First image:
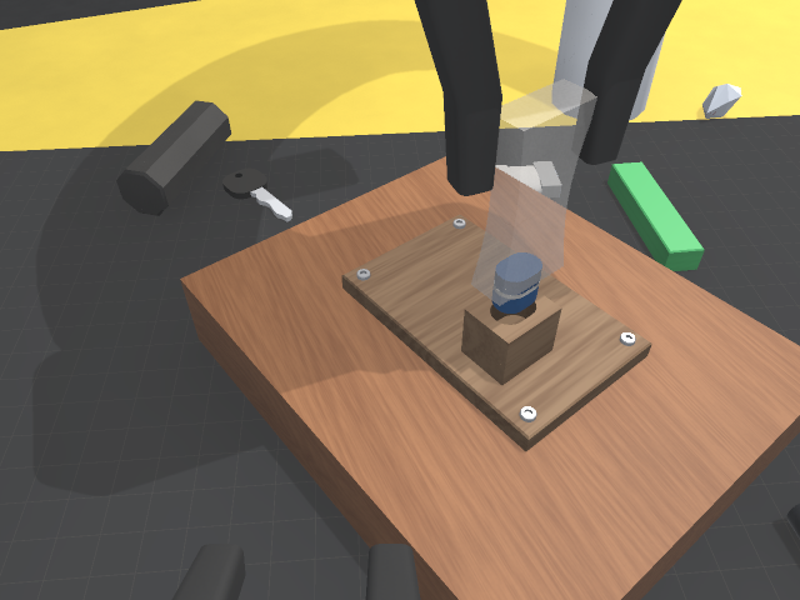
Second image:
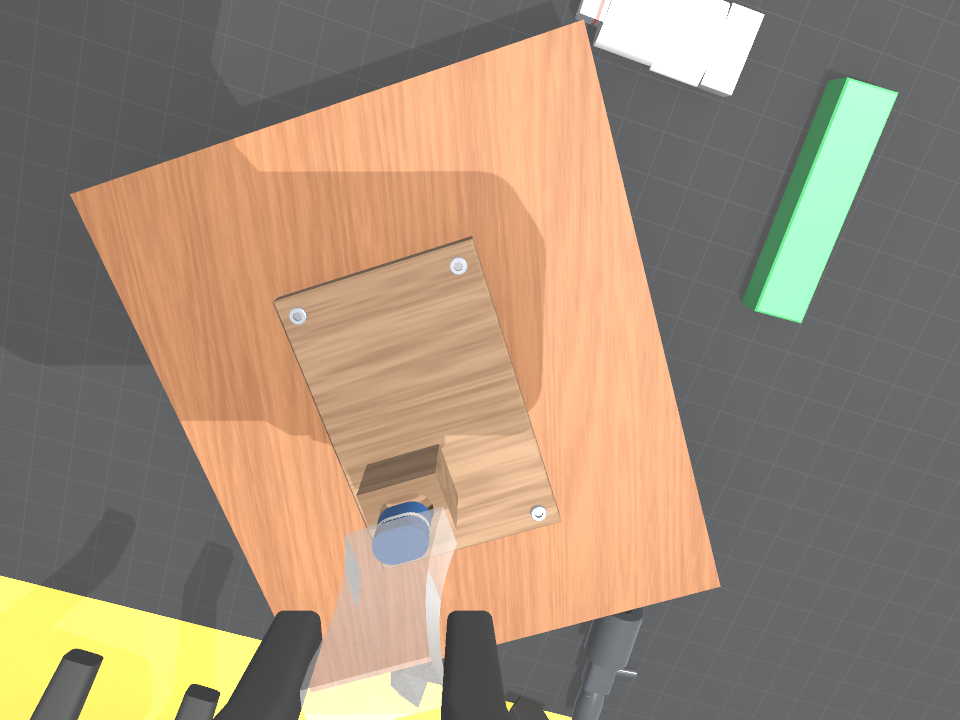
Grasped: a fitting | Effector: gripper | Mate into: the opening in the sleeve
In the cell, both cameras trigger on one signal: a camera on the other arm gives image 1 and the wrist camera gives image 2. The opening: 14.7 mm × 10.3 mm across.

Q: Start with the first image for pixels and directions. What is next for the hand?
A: It's lined up and straight, so push it straight in.

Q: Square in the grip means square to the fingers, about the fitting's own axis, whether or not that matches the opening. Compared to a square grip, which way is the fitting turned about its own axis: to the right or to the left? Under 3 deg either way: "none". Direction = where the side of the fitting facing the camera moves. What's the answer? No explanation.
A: Right
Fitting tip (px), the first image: (514, 299)
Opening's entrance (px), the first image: (513, 308)
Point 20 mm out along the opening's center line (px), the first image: (521, 255)
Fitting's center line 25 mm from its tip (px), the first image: (525, 229)
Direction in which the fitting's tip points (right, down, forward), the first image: [0.00, 0.73, 0.69]
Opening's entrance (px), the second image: (406, 512)
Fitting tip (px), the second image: (405, 519)
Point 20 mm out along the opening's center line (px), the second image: (398, 556)
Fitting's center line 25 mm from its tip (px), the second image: (394, 577)
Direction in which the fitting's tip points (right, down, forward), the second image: [-0.01, -0.31, 0.95]
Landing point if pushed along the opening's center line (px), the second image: (406, 512)
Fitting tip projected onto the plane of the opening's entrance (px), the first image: (512, 308)
